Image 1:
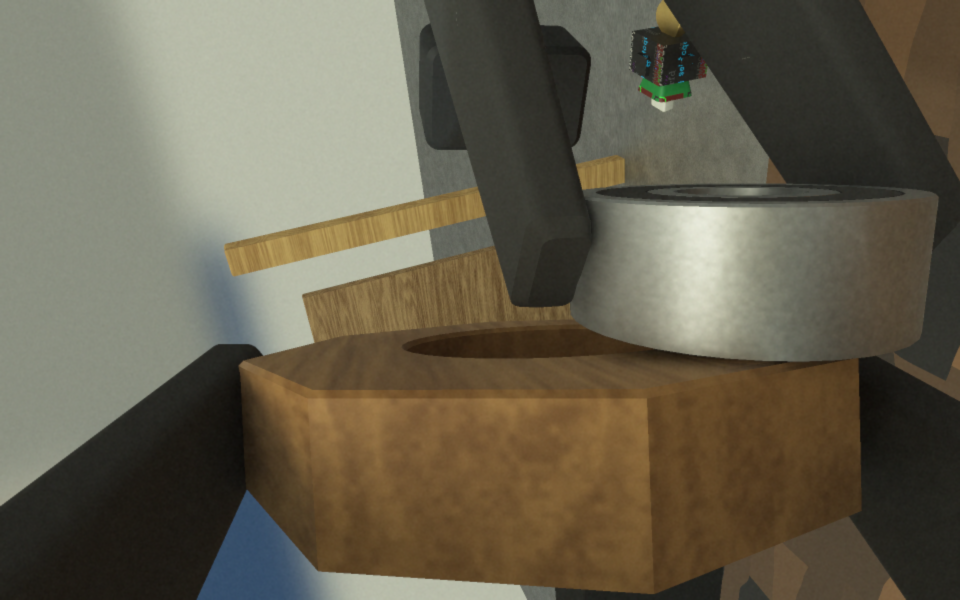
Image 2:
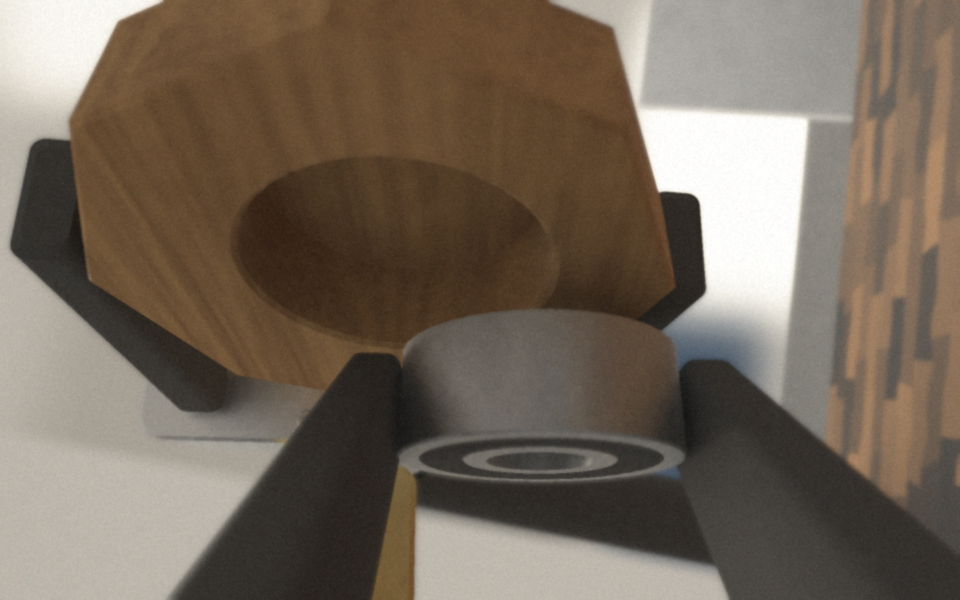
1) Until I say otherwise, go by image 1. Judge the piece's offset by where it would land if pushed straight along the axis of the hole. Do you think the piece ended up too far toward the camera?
Yes
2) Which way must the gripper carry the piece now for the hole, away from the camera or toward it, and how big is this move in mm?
Away from the camera, 8.4 mm.
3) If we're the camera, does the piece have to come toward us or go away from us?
away from us
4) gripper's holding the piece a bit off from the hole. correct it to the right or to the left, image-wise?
to the left
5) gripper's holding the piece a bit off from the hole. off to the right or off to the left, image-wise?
to the right
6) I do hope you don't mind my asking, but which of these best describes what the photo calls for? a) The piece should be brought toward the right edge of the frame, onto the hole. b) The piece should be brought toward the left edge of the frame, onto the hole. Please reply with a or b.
b
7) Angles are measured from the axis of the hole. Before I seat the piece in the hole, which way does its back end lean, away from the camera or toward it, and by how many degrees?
Toward the camera, by 9 degrees.
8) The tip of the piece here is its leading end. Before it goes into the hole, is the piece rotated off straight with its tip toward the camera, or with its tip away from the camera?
It's rotated with its tip away from the camera.
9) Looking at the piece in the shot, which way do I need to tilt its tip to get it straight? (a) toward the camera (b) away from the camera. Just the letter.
a
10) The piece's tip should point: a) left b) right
b
